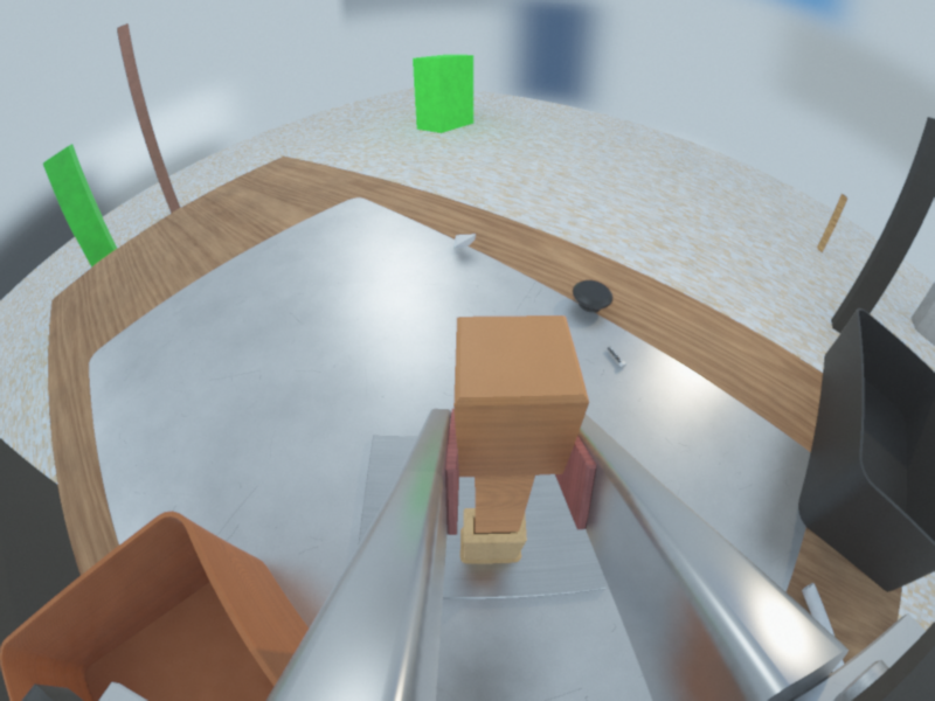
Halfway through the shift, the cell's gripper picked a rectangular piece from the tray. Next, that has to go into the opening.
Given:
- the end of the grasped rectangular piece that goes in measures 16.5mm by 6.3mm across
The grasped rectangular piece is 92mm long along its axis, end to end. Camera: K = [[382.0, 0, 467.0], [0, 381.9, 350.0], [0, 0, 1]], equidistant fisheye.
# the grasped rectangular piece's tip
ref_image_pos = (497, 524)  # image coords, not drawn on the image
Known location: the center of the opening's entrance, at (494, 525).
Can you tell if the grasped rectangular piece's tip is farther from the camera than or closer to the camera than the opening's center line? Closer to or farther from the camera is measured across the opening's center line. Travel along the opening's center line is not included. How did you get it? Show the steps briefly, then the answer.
Leading end at (497, 524), opening at (494, 525)
Gap along the axis ≈ 14.0 mm
Pushed straight in, it lands at (494, 533)
Its miss has a component of 8.4 px closer to the camera
Scale that way ≈ 2.25 px/mm
Offset = 8.4 / 2.25 = 3.7 mm
Answer: closer

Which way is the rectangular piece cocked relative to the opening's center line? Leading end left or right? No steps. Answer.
right

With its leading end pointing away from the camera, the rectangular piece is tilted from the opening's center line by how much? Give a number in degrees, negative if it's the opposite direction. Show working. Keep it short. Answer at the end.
Leading end at (497, 524)
50 mm back along its center line: (505, 462)
If it were straight, that would be at (508, 472)
The difference has a component of 8.9 px farther from the camera
At about 3.34 px/mm, that's 8.9 / 3.34 = 2.7 mm
Its tail end leans asin(2.7 / 50) = 3° that way, so its leading end points closer to the camera
Answer: -3

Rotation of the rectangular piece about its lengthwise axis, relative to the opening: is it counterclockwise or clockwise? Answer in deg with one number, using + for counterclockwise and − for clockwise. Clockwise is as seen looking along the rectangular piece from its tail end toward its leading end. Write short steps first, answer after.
Across its leading end, its midline runs from (475, 525) to (518, 523)
Matched to the opening, that would run from (475, 525) to (518, 523)
So it's rolled about 0°
Answer: 0
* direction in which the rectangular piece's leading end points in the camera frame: [0.02, 0.72, 0.70]
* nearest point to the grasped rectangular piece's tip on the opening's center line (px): (496, 515)
